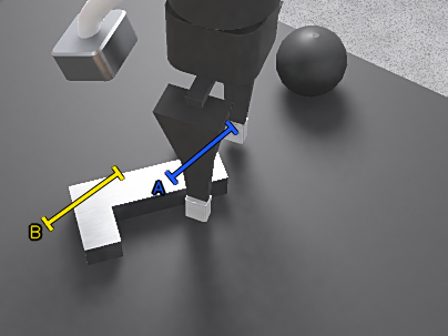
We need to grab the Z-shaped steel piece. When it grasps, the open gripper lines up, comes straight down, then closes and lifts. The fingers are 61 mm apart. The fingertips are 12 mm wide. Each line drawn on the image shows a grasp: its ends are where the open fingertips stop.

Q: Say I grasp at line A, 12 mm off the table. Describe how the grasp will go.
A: A finger hits the Z-shaped steel piece on the way in.
